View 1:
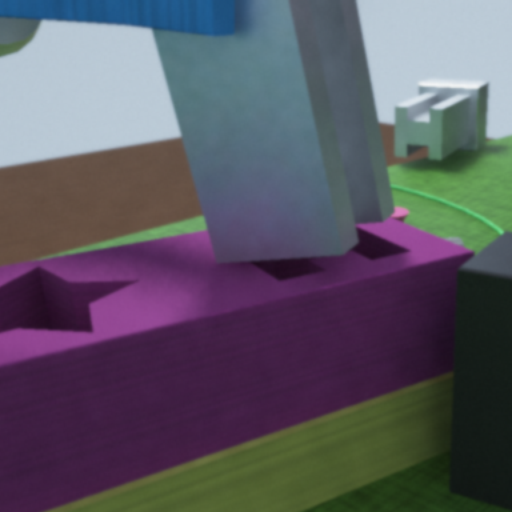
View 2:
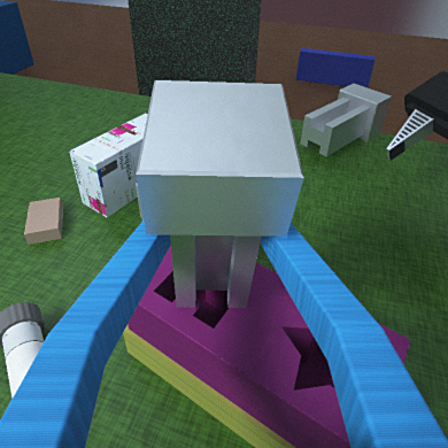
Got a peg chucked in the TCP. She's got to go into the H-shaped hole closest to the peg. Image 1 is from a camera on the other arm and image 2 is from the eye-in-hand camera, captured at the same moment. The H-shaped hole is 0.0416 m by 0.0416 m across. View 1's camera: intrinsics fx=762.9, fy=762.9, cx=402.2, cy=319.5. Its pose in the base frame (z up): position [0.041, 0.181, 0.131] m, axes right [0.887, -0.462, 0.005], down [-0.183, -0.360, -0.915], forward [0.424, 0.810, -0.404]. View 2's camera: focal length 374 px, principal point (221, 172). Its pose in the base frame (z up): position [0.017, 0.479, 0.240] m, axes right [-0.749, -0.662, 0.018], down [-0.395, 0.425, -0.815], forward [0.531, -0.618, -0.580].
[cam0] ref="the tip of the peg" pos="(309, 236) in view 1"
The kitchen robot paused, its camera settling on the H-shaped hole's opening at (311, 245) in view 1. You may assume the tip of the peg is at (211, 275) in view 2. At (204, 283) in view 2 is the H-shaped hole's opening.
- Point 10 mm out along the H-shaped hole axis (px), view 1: (309, 211)
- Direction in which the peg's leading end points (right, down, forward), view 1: [0.17, 0.92, 0.36]
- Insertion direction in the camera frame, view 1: [0.00, 0.91, 0.40]
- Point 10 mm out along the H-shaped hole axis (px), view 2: (204, 271)
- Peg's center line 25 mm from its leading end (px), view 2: (213, 252)
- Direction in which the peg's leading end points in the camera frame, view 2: [-0.05, 0.69, 0.72]
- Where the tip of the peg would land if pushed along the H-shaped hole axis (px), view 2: (211, 280)
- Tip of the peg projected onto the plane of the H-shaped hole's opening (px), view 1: (310, 250)
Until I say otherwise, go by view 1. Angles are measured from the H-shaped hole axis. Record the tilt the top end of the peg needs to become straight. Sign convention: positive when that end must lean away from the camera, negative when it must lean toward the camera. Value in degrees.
-4°
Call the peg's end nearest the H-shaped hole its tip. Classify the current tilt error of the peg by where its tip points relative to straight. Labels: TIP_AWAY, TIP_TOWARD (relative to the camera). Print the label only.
TIP_TOWARD
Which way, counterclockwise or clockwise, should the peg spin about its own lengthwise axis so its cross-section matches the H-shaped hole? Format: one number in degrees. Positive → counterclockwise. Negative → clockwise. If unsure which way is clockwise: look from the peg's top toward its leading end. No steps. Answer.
-35
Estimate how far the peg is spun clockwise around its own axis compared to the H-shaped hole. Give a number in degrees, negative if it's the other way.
-35
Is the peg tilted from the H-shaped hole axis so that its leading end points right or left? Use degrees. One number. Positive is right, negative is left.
10
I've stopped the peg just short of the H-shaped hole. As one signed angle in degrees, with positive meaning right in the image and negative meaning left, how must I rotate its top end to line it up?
10°
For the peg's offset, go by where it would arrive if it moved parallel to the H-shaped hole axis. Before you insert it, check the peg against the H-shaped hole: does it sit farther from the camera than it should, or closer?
Closer
